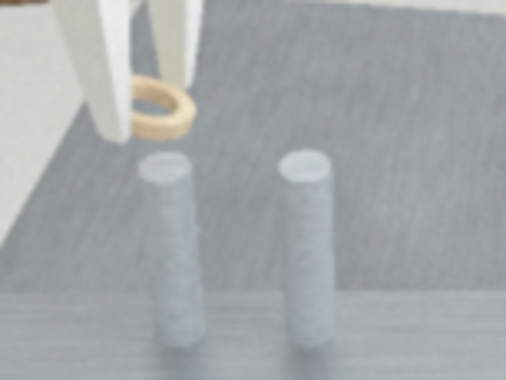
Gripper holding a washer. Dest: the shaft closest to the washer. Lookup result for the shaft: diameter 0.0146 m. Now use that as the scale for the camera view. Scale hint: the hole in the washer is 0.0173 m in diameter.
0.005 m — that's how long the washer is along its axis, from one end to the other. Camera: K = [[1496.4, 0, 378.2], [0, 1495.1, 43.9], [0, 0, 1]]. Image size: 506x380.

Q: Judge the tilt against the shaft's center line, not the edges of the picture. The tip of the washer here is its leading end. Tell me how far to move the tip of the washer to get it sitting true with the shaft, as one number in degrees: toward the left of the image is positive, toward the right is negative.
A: -18°
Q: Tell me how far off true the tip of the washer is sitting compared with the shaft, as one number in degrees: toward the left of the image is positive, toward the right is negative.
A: 18°
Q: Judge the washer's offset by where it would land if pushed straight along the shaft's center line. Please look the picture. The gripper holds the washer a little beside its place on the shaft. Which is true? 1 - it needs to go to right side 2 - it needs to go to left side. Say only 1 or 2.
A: 1
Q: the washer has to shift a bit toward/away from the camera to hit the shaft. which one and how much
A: toward, 3.1 mm
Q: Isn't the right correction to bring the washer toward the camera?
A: Yes
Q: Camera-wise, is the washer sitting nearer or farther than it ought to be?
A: farther
